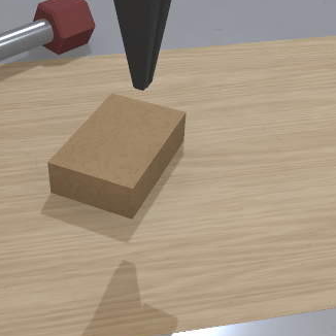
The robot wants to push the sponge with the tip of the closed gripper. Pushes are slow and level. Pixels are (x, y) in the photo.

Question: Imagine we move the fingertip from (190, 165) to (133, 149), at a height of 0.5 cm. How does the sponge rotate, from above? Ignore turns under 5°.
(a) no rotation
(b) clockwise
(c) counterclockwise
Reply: c
